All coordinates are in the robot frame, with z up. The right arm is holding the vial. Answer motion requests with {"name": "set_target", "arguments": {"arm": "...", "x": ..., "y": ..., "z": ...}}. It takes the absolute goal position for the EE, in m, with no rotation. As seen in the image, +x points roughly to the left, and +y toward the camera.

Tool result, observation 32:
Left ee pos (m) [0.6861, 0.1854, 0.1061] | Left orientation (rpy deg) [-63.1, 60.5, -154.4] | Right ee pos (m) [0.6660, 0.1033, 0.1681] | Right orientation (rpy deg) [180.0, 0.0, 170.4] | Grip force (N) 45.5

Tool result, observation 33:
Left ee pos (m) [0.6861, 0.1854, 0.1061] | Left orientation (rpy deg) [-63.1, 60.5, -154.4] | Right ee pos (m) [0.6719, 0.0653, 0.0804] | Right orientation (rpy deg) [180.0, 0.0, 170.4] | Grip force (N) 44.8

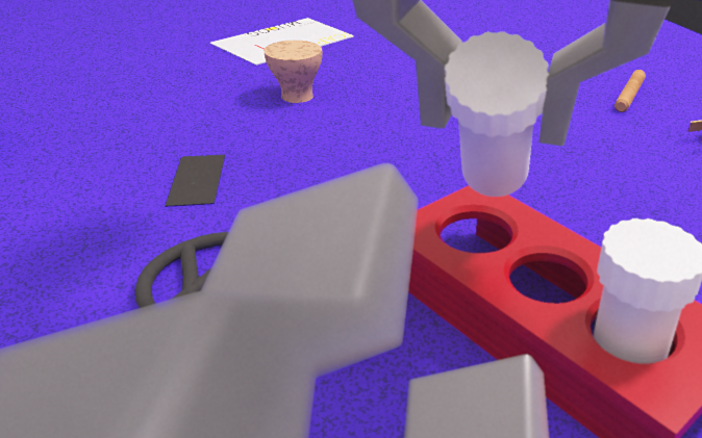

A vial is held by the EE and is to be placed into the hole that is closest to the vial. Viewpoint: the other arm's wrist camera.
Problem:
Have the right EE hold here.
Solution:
{"name": "set_target", "arguments": {"arm": "right", "x": 0.6719, "y": 0.0653, "z": 0.0804}}
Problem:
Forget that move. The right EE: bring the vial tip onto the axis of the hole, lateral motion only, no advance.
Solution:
{"name": "set_target", "arguments": {"arm": "right", "x": 0.6774, "y": 0.0688, "z": 0.0804}}
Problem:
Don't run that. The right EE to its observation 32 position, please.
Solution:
{"name": "set_target", "arguments": {"arm": "right", "x": 0.6660, "y": 0.1033, "z": 0.1681}}
